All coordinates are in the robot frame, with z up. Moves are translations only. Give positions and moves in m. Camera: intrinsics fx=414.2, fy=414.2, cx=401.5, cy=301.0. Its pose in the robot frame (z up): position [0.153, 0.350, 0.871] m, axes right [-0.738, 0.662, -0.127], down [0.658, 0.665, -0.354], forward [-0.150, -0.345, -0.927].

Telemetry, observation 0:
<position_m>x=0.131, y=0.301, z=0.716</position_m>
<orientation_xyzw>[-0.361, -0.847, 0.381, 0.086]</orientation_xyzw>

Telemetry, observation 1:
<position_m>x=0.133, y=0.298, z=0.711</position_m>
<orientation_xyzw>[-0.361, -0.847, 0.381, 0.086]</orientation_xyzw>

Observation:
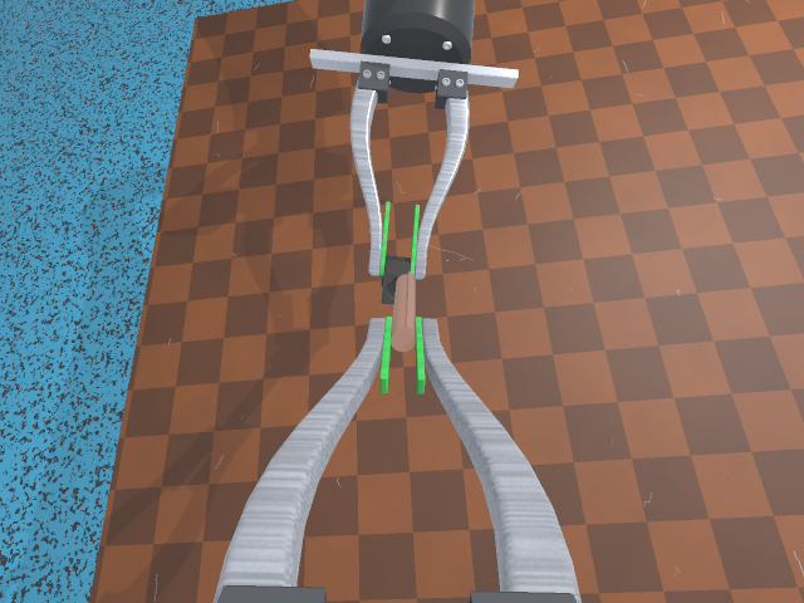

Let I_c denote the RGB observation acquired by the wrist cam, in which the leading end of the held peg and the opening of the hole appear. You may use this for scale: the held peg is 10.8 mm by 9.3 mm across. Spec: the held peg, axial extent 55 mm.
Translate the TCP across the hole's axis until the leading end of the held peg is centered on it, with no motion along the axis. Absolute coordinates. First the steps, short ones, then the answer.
Now at x=0.133, y=0.298, z=0.711
Move by x=0.008, y=0.000, z=-0.005
x: 0.133 + 0.008 = 0.141
y: 0.298 + 0.000 = 0.298
z: 0.711 - 0.005 = 0.706
So: x=0.141, y=0.298, z=0.706
